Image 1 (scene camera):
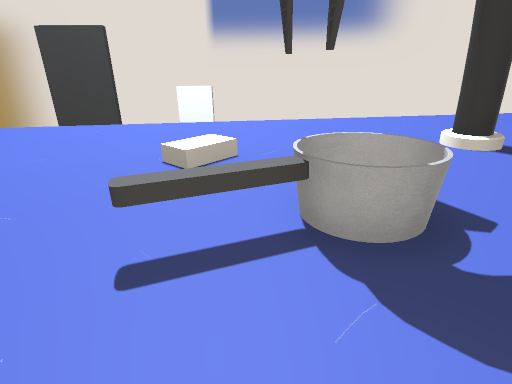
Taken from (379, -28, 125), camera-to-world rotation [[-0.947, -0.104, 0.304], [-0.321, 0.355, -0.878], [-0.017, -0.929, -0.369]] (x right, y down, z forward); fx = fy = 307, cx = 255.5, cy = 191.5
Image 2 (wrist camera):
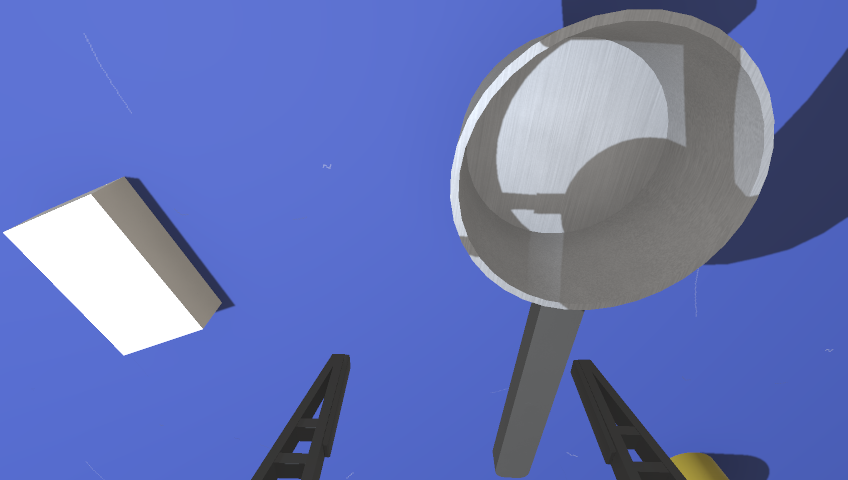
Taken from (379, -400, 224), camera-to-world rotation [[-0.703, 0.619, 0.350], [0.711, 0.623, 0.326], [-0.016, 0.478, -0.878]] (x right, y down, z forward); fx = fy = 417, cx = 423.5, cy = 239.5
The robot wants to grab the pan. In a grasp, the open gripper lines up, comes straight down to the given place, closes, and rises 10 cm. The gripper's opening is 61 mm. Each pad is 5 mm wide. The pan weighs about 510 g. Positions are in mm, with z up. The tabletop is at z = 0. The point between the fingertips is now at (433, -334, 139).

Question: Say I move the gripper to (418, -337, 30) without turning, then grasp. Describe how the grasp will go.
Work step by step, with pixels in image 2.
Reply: Open fingertips: (402, 177) and (526, 180)
Their height above the table: 30 mm
Way in: clear.
The fingers overlap it by 32 mm from their tips.
Width at the pads: 7 mm
Once gripped, the pads press on it about 15° from head-on.
Weight: about 510 g
Center of mass: (571, 178), 58 mm horizontally from the middle of where it's gripped
That's more twist than the pads can resist.
Answer: It swings in the fingers, since they grip too far from its center of mass.
